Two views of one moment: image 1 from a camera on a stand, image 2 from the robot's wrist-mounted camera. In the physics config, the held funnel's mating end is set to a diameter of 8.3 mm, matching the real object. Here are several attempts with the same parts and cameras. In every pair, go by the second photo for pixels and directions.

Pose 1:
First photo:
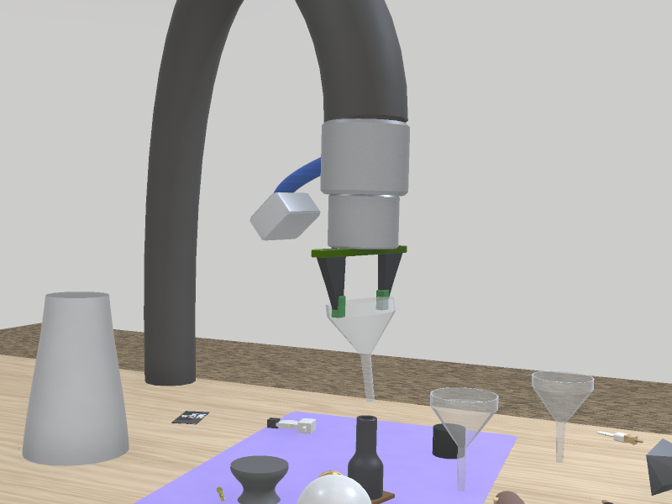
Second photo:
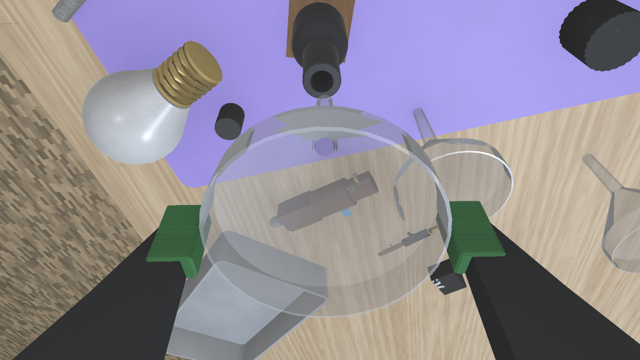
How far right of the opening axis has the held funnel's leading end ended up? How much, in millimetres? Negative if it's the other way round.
0.7
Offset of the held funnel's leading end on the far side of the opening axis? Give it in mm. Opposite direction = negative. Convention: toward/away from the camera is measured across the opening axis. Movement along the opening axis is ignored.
2.5
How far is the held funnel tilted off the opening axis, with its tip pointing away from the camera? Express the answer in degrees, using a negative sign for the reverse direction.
7

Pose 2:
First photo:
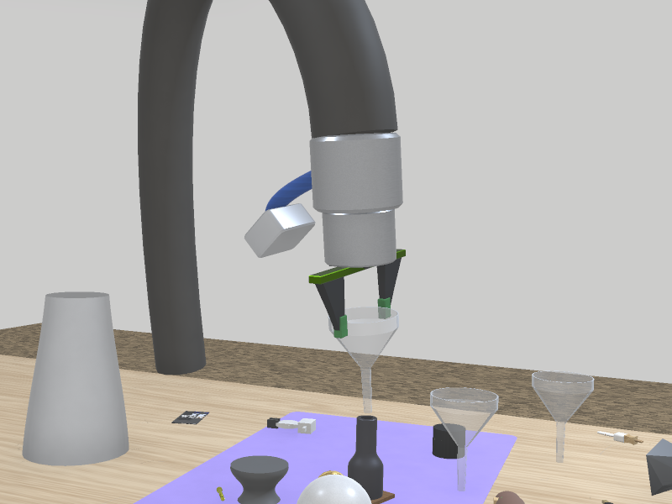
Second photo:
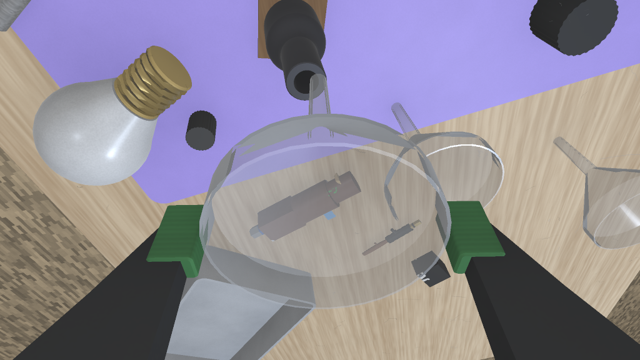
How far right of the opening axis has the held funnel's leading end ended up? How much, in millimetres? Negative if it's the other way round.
4.6
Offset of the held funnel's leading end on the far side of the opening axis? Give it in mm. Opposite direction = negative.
-0.6
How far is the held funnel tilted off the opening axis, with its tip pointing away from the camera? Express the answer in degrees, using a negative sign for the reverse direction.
2

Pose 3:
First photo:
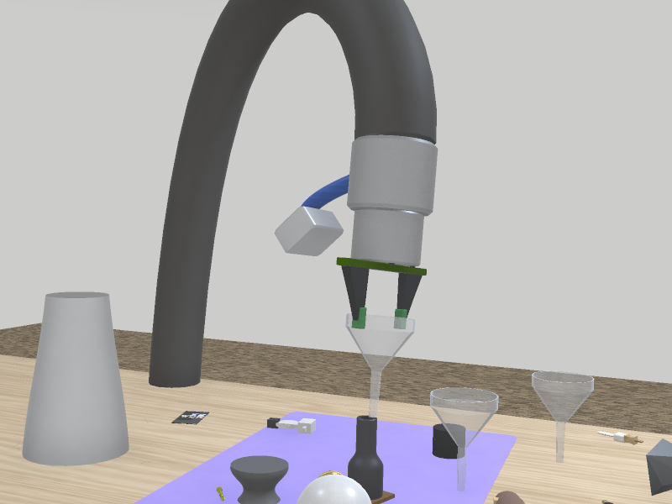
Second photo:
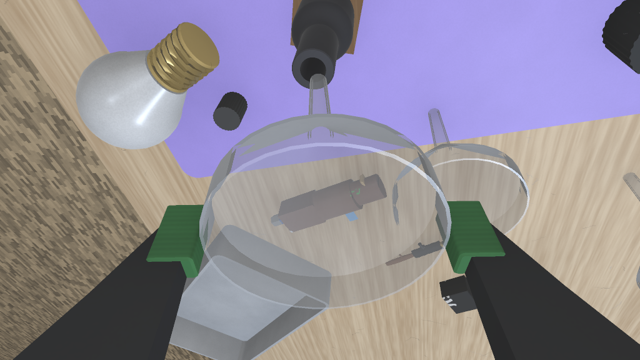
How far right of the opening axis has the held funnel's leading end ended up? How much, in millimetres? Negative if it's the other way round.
3.0
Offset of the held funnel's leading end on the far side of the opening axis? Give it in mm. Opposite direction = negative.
3.7
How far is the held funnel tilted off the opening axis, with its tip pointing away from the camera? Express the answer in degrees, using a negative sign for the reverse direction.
1

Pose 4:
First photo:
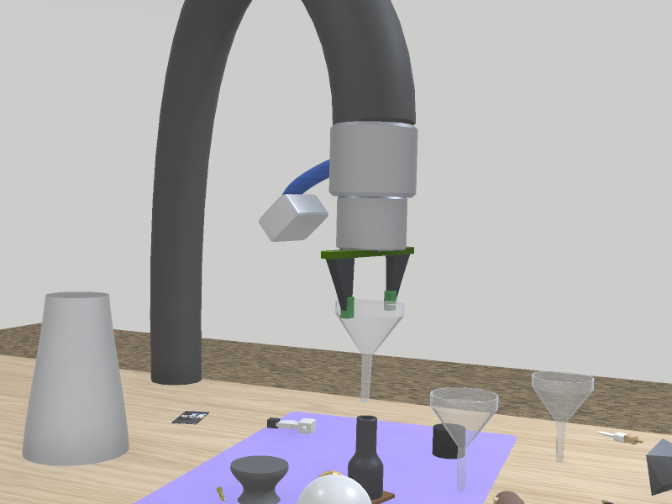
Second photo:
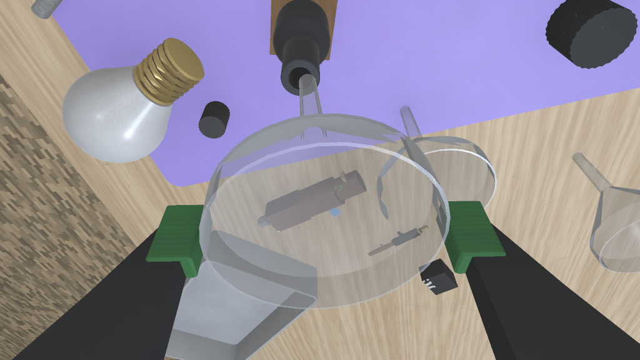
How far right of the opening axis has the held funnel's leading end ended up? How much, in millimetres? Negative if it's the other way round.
2.9
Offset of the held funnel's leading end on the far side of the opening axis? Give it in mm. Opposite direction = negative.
-4.5
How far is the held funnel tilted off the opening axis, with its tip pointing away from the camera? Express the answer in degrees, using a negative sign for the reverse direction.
0

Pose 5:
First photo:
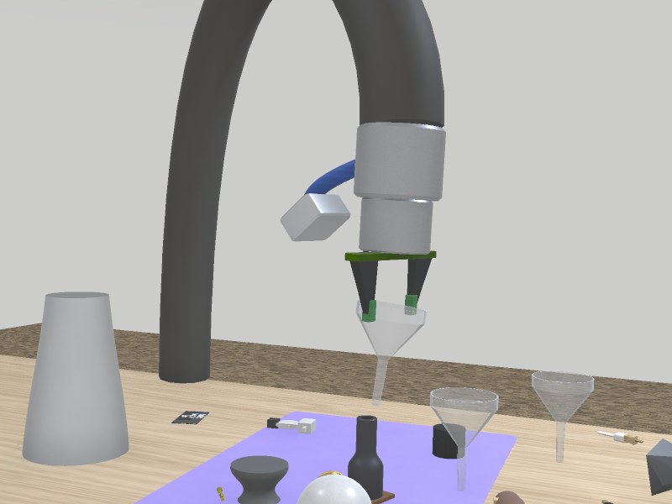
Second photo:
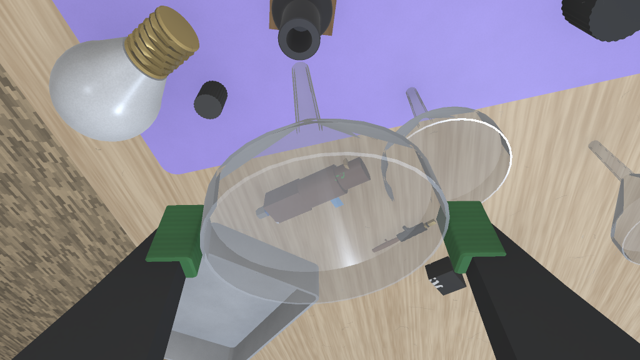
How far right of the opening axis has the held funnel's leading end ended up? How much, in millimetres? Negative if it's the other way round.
1.5
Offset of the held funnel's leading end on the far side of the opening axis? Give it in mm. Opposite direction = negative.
7.3
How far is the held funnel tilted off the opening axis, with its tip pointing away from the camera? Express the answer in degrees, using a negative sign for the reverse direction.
-5

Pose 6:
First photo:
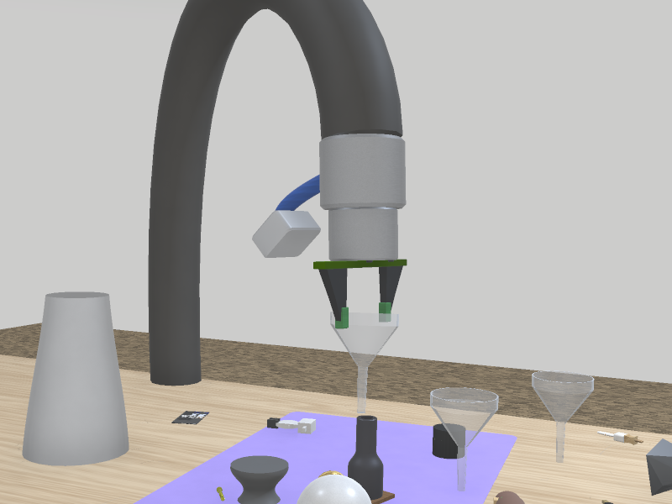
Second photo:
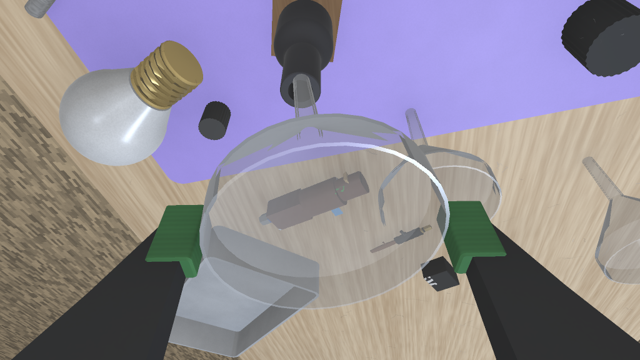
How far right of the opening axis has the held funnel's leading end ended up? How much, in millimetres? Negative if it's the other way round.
0.1
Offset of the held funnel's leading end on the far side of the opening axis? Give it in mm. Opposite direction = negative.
-6.0
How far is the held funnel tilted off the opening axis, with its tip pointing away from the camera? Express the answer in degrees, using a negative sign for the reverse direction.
4
